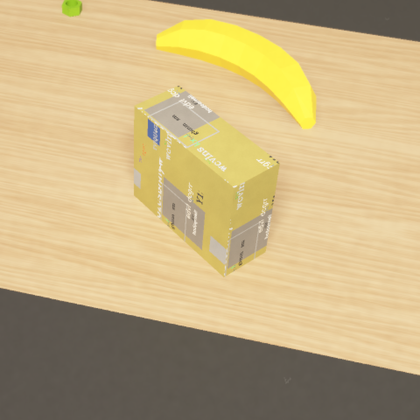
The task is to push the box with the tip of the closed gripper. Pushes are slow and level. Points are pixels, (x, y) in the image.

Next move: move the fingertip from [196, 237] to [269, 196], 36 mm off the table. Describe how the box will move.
It slides, and turns counterclockwise by about 45° (seen from above).
